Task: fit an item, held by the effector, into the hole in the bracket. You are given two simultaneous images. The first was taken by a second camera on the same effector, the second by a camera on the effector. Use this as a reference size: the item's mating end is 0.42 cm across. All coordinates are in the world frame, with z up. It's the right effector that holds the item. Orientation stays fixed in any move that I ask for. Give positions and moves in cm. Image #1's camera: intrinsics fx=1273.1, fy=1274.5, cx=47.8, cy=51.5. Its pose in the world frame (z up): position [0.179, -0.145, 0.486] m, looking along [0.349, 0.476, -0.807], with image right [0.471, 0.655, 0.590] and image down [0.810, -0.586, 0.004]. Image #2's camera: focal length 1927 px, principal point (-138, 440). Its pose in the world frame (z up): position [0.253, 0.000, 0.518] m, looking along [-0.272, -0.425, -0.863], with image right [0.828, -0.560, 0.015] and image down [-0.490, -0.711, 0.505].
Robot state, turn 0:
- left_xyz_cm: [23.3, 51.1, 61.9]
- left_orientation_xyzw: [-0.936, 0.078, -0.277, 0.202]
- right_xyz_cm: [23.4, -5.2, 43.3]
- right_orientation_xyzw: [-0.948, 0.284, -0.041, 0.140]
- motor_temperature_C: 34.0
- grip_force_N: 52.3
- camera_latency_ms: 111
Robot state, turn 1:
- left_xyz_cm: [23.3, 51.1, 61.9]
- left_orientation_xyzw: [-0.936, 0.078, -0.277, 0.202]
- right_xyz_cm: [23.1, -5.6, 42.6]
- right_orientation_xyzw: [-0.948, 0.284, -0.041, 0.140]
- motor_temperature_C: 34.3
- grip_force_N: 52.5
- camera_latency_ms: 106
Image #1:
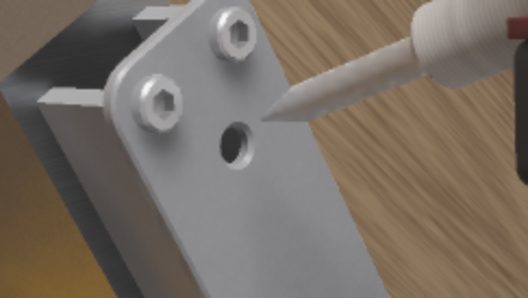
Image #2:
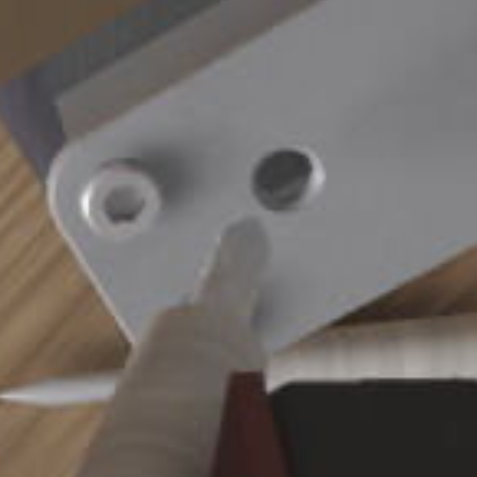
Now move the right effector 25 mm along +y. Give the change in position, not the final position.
[0.0, 2.5, 0.0]
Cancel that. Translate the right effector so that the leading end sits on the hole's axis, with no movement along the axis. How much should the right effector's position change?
[0.3, -0.1, 0.0]
